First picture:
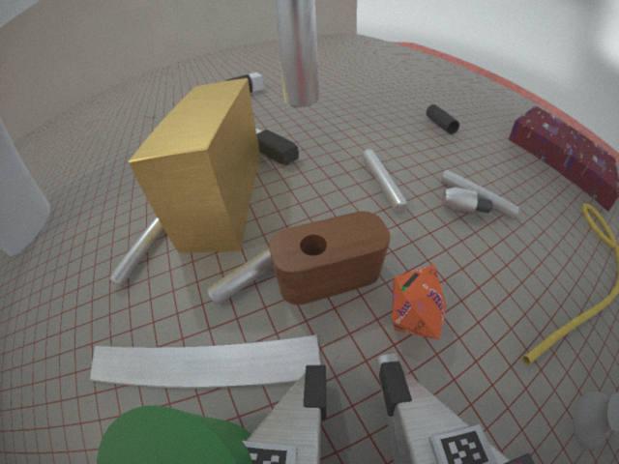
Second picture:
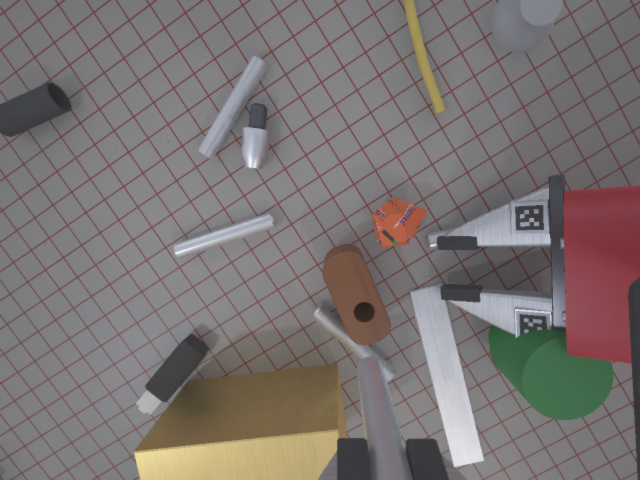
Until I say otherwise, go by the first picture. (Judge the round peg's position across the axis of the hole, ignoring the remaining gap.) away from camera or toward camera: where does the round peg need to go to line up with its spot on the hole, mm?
toward camera, 2.7 mm

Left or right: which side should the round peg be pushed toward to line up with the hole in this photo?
right
